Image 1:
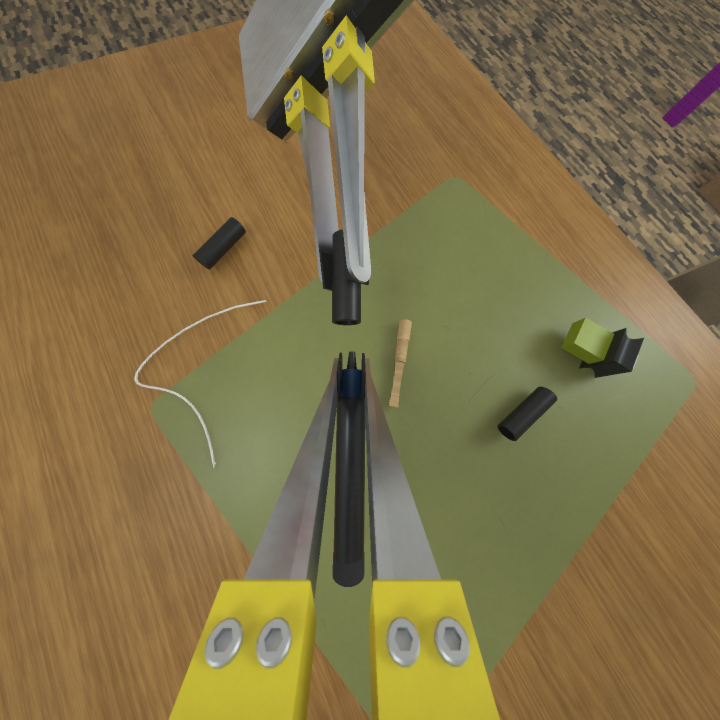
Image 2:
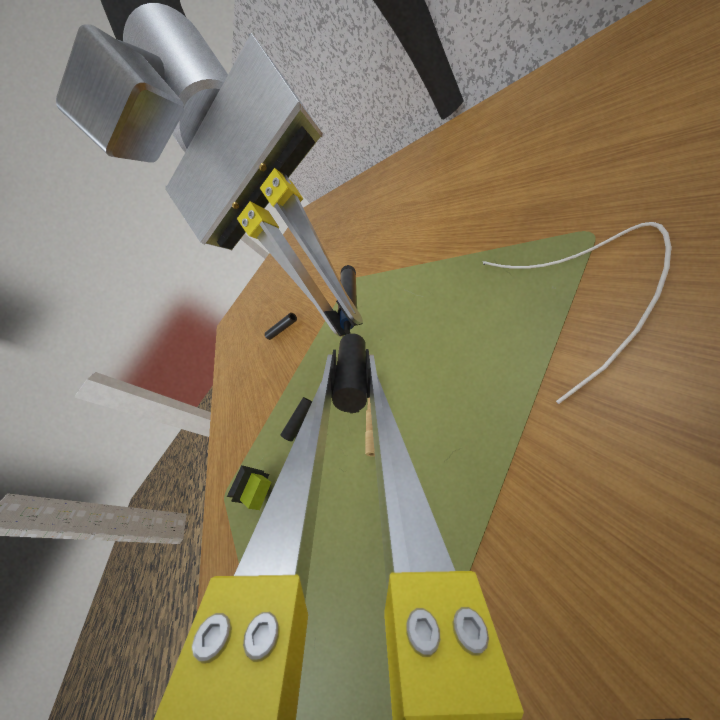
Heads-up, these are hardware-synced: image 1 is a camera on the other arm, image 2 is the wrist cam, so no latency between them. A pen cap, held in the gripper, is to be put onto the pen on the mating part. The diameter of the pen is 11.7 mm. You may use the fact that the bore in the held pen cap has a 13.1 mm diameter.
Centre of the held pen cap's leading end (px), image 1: (346, 322)
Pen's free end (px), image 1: (352, 351)
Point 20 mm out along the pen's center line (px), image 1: (352, 317)
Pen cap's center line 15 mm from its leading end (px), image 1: (346, 297)
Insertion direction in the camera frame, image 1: [-0.01, 0.99, -0.12]
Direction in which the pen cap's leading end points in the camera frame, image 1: [0.00, 1.00, -0.05]
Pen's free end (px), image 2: (347, 331)
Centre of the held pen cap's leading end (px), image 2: (352, 344)
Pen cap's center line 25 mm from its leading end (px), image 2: (351, 368)
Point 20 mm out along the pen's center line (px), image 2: (346, 348)
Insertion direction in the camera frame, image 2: [-0.03, -0.63, 0.77]
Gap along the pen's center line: 17.2 mm
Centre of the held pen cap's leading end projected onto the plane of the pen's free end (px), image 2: (352, 330)
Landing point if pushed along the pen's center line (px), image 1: (345, 352)
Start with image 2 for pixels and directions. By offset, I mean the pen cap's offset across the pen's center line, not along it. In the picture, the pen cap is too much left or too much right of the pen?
Too much right
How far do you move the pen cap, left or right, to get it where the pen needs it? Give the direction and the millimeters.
3.7 mm left
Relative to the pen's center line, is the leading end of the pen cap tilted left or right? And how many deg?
Right, 2.1°
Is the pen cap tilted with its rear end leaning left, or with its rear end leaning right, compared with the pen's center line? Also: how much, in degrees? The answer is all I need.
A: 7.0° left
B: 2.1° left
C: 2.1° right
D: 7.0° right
B
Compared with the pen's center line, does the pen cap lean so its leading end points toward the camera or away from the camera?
Away
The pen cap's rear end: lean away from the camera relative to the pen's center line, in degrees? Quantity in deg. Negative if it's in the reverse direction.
-3.4
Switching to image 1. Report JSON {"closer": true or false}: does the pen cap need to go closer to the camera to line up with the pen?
{"closer": true}
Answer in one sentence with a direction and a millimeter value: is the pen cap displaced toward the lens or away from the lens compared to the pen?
It is displaced 1.7 mm away from the lens.
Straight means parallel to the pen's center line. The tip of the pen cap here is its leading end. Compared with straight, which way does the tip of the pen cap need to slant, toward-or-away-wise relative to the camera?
Toward the camera
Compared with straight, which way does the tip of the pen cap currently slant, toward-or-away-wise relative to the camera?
Away from the camera
